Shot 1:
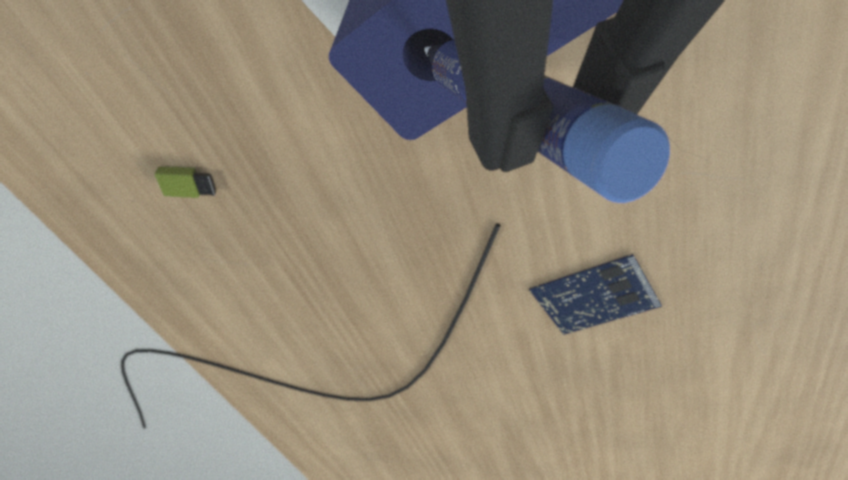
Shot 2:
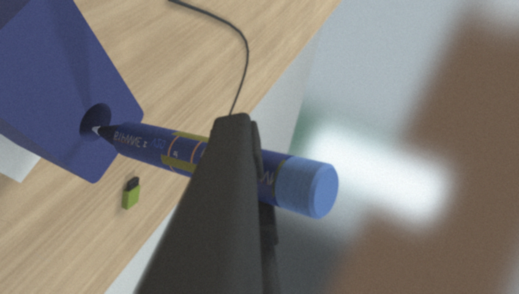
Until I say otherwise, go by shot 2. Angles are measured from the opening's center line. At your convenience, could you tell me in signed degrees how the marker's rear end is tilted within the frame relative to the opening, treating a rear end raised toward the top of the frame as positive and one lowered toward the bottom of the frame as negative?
+5.5°
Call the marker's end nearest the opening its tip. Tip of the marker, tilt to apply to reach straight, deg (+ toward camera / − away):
27.0°
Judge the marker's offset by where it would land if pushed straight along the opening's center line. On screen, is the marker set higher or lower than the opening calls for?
lower
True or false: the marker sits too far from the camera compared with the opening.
False
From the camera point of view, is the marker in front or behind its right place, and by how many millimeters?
In front, 1.8 mm
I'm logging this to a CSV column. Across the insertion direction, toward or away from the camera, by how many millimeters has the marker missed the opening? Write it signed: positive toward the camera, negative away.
1.8
